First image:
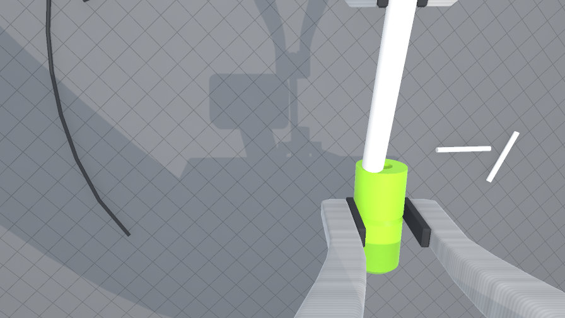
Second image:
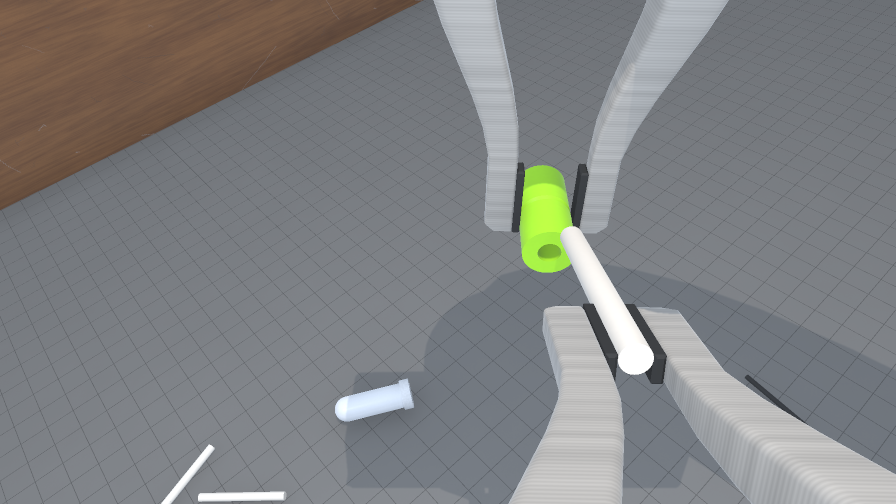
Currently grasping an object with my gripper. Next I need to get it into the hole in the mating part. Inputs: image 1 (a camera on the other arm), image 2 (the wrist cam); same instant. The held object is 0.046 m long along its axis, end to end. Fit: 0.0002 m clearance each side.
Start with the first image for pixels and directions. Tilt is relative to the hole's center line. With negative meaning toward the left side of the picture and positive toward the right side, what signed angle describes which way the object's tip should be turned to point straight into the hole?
+5°
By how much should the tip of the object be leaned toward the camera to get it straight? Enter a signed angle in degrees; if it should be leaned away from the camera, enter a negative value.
21°
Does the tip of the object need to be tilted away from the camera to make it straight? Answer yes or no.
no
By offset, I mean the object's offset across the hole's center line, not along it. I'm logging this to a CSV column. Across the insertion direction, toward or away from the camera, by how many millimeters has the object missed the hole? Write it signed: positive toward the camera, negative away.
6.5
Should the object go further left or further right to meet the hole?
right
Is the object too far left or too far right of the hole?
left
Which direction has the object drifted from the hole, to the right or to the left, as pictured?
It has drifted to the left.
